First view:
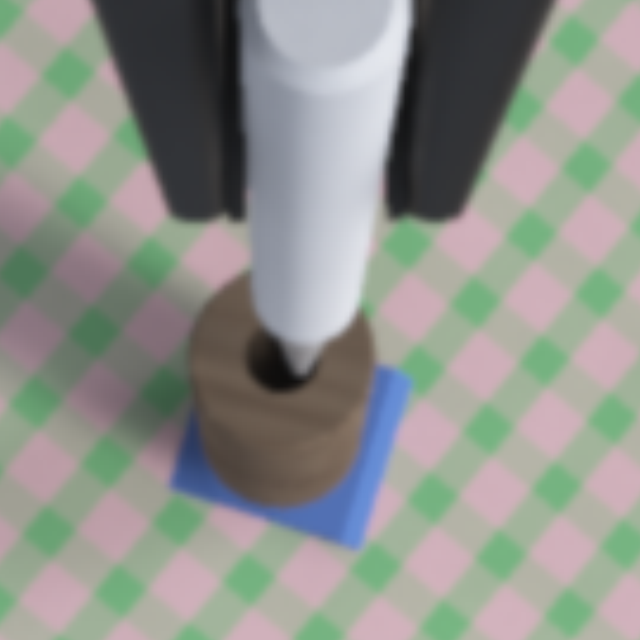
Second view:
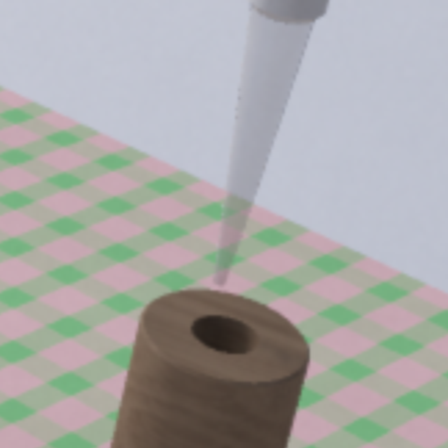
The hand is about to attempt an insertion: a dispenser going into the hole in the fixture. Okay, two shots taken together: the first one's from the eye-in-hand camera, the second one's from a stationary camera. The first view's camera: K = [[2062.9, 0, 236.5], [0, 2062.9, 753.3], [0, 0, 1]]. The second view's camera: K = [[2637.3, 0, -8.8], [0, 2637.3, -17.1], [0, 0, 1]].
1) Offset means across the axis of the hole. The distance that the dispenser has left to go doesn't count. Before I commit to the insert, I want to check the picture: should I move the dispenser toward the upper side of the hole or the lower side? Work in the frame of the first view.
Move it toward the upper side in the picture.

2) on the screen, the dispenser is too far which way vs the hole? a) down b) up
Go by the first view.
a

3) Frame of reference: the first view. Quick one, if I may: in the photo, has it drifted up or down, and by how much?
Down, 2 mm

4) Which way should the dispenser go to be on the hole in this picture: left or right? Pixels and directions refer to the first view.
left

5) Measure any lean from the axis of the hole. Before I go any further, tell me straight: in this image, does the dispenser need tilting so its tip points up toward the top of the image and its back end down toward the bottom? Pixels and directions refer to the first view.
No
